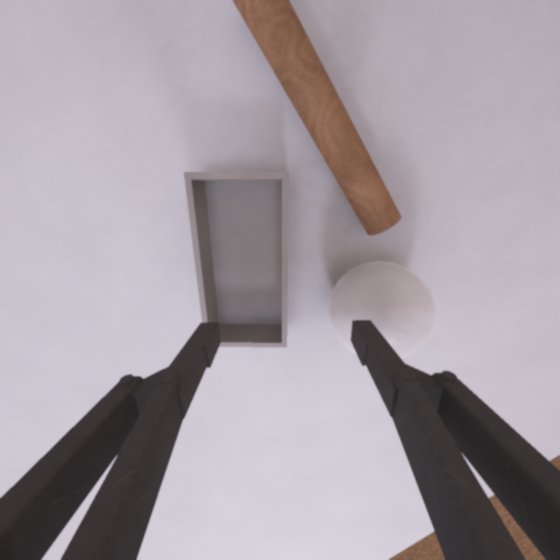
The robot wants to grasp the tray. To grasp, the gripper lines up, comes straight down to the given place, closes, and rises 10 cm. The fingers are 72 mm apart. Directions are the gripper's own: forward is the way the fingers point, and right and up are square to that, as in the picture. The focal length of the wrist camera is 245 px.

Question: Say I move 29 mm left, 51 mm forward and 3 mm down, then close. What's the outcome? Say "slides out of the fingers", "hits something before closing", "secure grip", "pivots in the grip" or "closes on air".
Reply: secure grip

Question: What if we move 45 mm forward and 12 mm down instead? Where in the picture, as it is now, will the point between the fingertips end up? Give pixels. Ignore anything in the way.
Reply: (284, 313)

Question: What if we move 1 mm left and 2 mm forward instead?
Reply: (283, 329)

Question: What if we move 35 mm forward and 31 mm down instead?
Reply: (285, 342)

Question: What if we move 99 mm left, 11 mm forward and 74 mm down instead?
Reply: (144, 416)

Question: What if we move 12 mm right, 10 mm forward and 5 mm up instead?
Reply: (305, 314)

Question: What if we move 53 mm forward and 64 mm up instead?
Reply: (282, 204)

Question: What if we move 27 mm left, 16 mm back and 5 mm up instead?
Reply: (228, 340)
